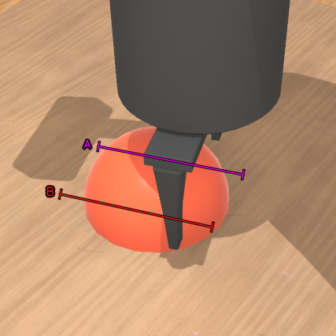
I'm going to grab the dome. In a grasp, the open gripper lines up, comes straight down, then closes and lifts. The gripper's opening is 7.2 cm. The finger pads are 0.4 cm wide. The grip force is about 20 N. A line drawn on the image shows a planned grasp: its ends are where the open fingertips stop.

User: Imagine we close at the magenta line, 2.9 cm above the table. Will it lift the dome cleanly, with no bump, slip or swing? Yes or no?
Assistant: No
